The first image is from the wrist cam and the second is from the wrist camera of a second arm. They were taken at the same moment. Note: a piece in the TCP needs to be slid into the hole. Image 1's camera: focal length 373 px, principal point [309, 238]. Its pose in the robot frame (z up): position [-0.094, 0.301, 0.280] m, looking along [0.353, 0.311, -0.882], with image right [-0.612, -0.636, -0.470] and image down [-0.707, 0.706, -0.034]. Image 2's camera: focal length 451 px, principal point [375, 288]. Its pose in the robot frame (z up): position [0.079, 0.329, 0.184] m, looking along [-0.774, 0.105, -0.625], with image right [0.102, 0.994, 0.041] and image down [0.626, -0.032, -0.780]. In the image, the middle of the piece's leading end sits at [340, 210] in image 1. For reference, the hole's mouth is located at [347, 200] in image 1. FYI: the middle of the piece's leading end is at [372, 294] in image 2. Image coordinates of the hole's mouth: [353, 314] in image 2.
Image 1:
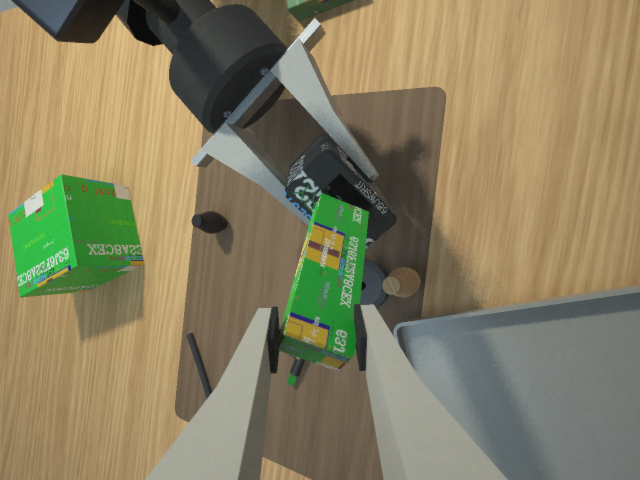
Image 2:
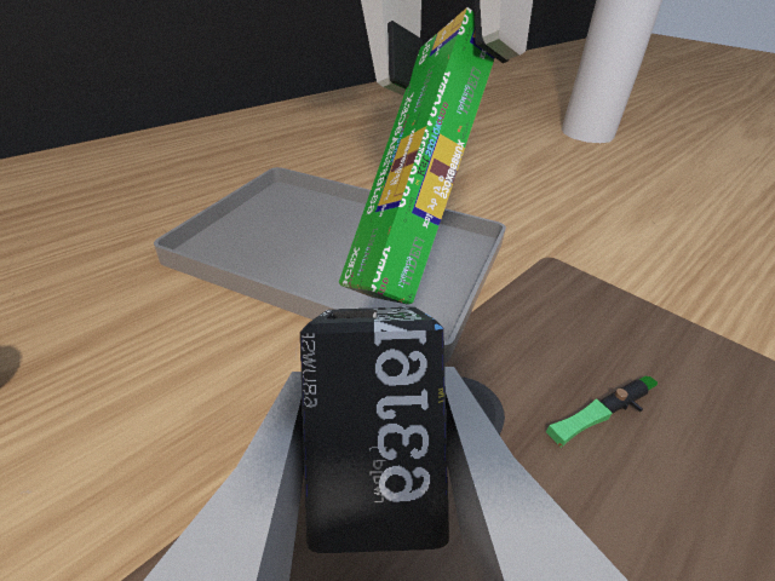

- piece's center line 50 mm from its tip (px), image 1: [327, 281]
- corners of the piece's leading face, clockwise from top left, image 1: [322, 193], [366, 211], [357, 226], [315, 209]
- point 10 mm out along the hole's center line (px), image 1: [349, 206]
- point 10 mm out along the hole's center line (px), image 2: [352, 280]
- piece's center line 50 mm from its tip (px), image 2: [424, 141]
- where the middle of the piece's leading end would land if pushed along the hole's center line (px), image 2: [372, 313]
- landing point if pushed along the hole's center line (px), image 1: [339, 207]
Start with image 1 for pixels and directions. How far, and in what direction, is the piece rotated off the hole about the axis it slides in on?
24 degrees counterclockwise
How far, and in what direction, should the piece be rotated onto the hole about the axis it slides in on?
24 degrees clockwise
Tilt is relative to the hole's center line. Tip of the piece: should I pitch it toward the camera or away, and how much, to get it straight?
Away, 15°
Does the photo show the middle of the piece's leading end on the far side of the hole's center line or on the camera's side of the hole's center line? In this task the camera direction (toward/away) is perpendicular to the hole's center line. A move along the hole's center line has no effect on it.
far side
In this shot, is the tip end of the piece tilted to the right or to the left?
It's tilted to the right.
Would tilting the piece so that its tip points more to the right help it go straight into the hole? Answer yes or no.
no
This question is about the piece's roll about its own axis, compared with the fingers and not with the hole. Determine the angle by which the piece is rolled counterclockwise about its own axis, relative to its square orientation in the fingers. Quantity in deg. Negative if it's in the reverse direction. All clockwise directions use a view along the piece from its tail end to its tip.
-21
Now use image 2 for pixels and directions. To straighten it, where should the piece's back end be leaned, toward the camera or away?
It should be leaned toward the camera.
